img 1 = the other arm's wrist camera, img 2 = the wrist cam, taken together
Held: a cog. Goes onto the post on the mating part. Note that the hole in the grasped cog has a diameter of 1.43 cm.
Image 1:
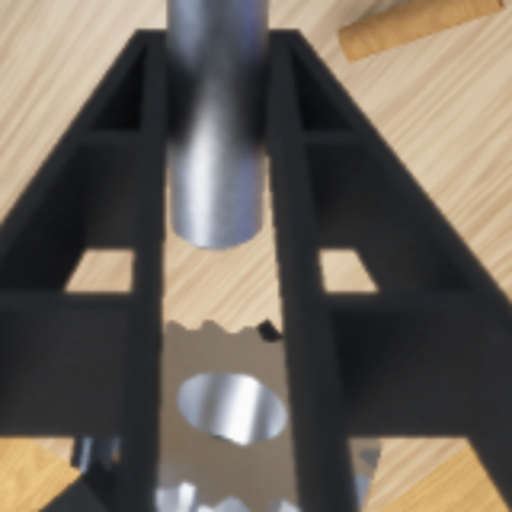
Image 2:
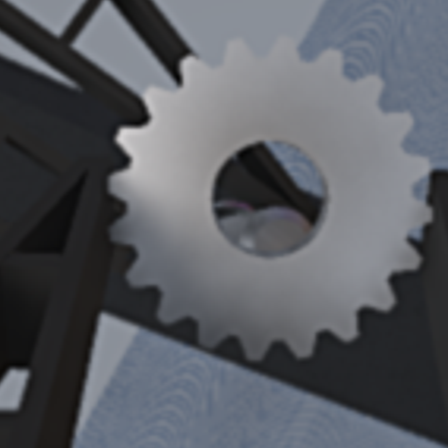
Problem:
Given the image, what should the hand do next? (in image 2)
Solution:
Swing the cog's tail end 10.5° to the right and 5.1° toward the top of the picture, pivoting on its leading end. Move the cog 0.0062 m to the right and 0.0064 m toward the bottom of the picture. Then guide it straight on.
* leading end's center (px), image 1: (231, 406)
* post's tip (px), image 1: (216, 232)
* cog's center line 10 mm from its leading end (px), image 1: (217, 468)
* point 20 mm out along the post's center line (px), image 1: (216, 355)
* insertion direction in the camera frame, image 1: [-0.01, -0.90, -0.44]
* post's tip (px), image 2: (281, 247)
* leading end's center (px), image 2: (268, 196)
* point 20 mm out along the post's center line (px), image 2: (313, 245)
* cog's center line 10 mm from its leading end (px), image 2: (269, 199)
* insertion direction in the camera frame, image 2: [-0.20, 0.04, 0.98]
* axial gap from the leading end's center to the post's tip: 0.0209 m
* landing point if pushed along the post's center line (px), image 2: (239, 203)
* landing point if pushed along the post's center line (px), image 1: (233, 273)
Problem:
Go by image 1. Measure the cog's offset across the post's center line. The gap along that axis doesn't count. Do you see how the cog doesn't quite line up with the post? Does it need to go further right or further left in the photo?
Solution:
It needs to go further left.
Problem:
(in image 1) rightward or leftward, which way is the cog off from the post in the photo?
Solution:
rightward
